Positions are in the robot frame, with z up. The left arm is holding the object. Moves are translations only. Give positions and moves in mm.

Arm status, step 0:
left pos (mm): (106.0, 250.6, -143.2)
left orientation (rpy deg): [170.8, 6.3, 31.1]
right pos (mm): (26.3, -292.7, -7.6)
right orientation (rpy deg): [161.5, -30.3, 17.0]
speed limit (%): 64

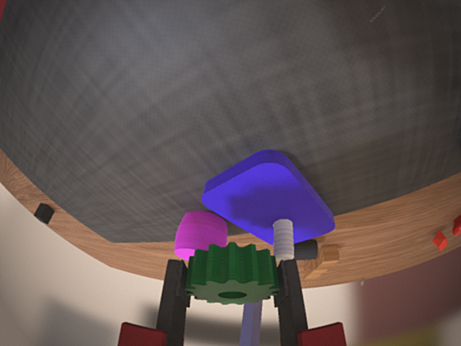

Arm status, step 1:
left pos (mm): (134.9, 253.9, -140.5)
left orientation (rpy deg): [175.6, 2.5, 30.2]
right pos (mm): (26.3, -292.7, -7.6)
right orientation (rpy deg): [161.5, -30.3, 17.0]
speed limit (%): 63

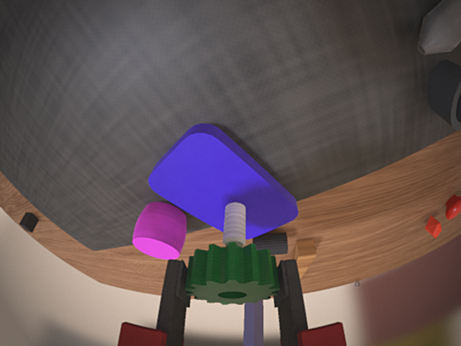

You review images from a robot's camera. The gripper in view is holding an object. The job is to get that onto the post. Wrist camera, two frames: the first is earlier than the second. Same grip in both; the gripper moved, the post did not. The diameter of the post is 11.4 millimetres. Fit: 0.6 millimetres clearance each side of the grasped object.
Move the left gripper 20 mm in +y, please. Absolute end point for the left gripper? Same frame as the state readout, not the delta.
(134.9, 273.9, -140.5)
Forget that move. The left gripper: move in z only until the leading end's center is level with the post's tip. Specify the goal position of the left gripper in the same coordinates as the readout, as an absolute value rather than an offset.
(134.9, 253.9, -150.4)
